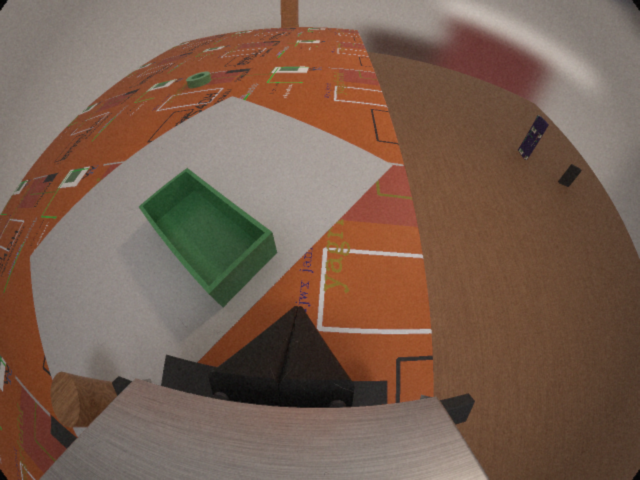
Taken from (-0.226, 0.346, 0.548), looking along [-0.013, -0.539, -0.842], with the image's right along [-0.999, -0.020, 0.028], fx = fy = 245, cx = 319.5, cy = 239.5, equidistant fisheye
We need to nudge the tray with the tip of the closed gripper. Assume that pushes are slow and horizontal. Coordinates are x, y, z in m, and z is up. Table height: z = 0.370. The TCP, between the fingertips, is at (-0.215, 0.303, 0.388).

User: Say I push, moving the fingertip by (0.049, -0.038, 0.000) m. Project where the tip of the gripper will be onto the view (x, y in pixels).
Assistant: (236, 261)

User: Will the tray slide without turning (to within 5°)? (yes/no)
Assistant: yes
